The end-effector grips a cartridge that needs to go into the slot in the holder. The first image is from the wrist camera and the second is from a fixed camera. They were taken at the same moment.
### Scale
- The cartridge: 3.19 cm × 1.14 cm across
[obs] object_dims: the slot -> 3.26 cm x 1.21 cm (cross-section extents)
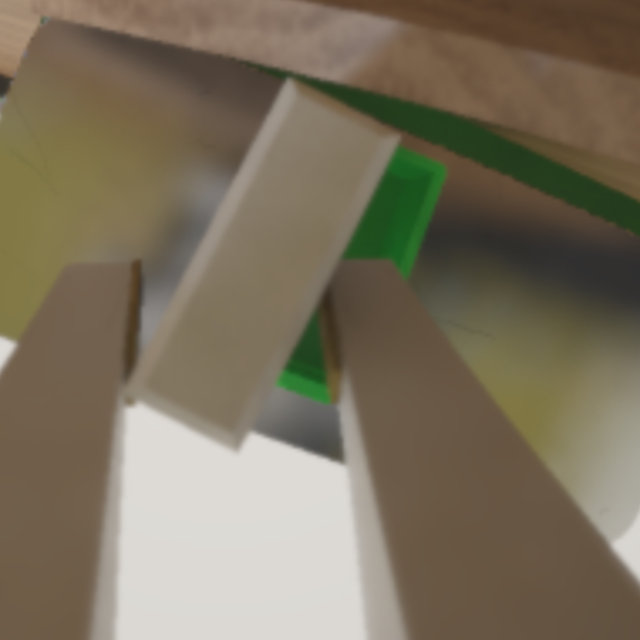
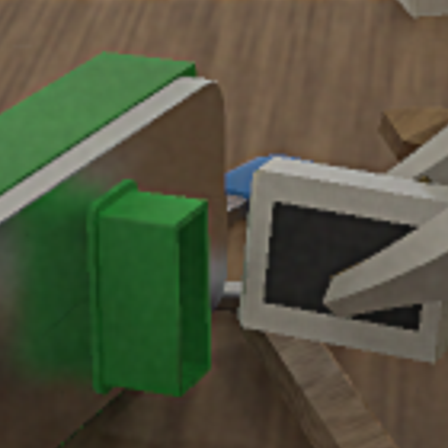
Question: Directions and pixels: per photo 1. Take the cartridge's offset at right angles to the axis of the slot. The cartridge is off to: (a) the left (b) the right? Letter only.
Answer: a
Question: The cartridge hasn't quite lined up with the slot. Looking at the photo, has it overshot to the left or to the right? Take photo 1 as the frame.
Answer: It has overshot to the left.
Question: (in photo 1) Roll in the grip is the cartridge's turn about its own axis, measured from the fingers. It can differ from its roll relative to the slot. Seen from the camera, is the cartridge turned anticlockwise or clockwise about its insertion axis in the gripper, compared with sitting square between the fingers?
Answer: Clockwise
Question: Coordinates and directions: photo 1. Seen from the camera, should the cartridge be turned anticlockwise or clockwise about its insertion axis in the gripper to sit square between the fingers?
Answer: Anticlockwise
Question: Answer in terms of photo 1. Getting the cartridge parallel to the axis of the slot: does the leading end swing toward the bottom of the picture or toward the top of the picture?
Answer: up
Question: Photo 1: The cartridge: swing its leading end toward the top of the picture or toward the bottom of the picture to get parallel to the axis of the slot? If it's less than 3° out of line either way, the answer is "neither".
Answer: up
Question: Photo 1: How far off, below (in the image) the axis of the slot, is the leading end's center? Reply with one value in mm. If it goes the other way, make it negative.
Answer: +3
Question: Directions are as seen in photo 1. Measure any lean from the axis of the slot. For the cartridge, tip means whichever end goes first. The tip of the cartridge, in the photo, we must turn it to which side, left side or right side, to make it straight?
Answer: left
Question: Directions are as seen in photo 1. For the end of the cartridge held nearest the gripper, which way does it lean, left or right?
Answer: left
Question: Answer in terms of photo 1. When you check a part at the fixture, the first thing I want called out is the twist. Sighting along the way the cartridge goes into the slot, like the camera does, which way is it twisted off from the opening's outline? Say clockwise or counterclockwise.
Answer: clockwise
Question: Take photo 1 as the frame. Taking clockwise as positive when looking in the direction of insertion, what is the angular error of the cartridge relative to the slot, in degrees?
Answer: 6°
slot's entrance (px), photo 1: (353, 267)
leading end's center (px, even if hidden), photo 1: (246, 292)
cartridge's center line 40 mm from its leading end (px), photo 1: (264, 261)
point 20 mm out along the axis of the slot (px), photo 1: (390, 272)
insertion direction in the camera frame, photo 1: [-0.09, -0.04, 1.00]
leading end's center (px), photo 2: (251, 240)
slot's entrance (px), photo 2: (193, 299)
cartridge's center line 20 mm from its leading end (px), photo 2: (350, 258)
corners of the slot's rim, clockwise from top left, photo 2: (178, 230), (204, 209), (208, 364), (182, 388)
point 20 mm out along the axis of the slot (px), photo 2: (289, 313)
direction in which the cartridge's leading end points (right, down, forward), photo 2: [-0.96, -0.17, 0.24]
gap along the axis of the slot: 7 mm
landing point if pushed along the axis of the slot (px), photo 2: (220, 235)
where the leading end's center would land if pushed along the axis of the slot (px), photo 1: (240, 290)
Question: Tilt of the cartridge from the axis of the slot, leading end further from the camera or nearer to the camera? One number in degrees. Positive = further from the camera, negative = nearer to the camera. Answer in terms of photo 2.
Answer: -8
